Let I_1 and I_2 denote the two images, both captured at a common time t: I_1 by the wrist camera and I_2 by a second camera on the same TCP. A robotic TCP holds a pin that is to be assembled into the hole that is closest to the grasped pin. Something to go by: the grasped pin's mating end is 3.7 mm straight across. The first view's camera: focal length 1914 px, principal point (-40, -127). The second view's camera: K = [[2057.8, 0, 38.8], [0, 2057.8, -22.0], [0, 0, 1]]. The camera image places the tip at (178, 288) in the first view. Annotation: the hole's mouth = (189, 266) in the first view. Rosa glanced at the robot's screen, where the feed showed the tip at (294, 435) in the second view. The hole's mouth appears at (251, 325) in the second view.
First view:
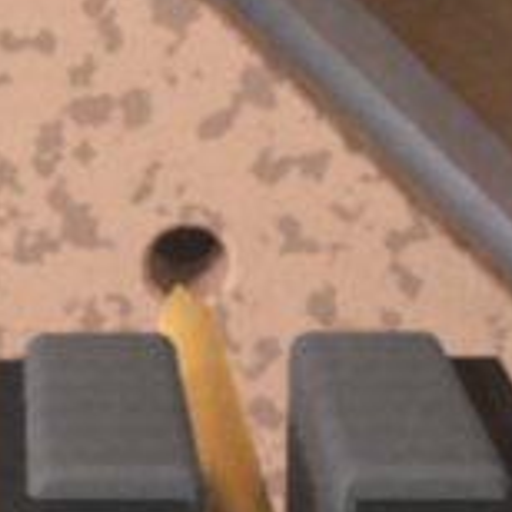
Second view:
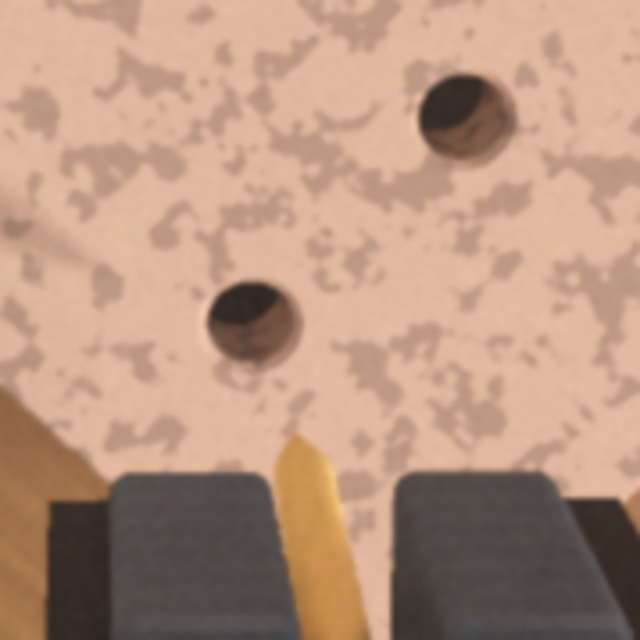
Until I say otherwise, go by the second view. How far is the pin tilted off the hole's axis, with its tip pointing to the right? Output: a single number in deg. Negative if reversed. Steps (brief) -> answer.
Tip at (294, 435)
20 mm back along its center line: (325, 589)
If it were straight, that would be at (345, 588)
The difference has a component of 18.8 px to the left
At about 17.93 px/mm, that's 18.8 / 17.93 = 1.0 mm
Its back end leans asin(1.0 / 20) = 3° that way, so its tip points to the right
Final answer: +3

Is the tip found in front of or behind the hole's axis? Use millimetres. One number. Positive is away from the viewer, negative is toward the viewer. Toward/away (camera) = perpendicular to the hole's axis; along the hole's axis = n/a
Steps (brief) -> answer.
The second view: tip at (294, 435), hole at (251, 325)
The first view: tip at (178, 288), hole at (189, 266)
Let g be the gap along the axis, d the offset away from the second view's camera, and s the offset to the right in the second view
s ≈ 0.5 mm
In the second view it looks 7.6 mm out along the axis: 0.39 g + 0.92 d = 7.6
In the first view it looks 1.4 mm out along the axis: 0.4 g - 0.91 d + 0.14 s = 1.4
Solving: g = 11.3 mm, d = 3.5 mm
Final answer: +3.5
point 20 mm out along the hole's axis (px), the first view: (208, 390)
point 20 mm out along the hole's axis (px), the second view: (290, 448)
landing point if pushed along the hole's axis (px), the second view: (272, 367)
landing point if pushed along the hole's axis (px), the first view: (169, 226)
